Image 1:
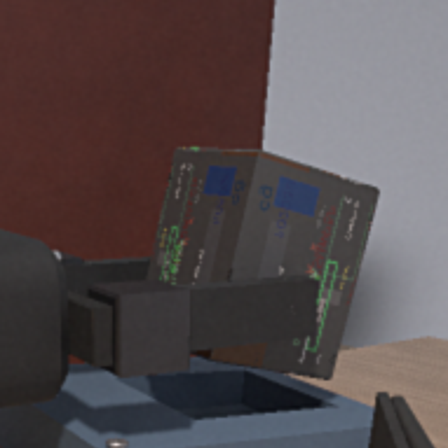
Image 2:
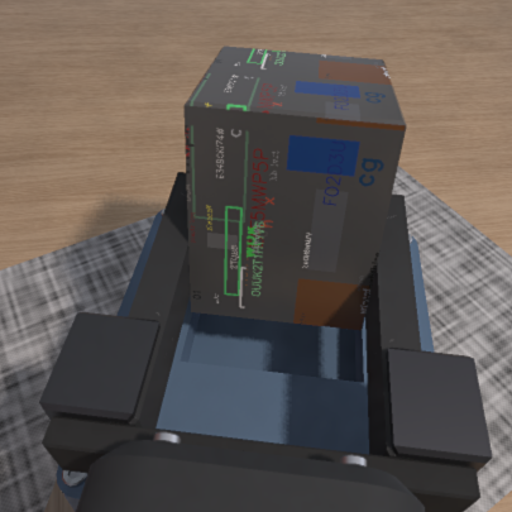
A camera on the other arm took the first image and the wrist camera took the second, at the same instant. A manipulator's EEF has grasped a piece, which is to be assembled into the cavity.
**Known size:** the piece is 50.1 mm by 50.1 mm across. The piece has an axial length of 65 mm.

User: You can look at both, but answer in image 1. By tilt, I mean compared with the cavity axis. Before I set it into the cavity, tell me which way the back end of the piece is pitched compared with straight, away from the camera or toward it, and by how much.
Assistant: Away from the camera by 6°

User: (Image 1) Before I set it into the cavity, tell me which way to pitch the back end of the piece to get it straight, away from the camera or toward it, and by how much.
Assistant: Toward the camera by 6°

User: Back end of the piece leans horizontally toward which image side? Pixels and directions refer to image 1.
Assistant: Right

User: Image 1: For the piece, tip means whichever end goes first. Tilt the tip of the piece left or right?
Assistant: Right

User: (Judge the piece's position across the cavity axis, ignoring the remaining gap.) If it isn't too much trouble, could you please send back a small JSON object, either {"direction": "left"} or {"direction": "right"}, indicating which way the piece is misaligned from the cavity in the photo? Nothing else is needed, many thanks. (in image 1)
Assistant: {"direction": "right"}

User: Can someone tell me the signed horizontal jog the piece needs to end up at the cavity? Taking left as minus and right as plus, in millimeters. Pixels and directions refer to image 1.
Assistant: -1.7 mm

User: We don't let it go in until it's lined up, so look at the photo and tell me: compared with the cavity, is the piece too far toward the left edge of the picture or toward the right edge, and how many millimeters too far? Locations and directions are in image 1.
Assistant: Toward the right edge, 1.7 mm

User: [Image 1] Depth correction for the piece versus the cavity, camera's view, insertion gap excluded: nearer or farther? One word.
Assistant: nearer
